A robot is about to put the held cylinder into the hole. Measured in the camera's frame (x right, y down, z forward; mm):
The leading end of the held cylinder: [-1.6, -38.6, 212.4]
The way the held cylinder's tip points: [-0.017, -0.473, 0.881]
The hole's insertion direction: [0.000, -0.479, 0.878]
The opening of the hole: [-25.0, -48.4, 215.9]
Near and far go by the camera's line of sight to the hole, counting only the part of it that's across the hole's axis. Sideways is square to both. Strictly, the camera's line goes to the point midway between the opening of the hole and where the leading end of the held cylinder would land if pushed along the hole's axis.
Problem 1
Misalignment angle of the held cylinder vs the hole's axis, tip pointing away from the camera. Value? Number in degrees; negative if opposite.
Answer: 0.6

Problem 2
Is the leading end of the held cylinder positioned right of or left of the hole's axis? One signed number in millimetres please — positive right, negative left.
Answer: 24

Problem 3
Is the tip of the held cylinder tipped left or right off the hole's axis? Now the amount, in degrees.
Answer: Left, 0.8°

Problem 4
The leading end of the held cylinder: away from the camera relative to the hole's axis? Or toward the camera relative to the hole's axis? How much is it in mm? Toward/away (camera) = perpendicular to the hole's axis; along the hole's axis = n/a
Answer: Away, 2 mm
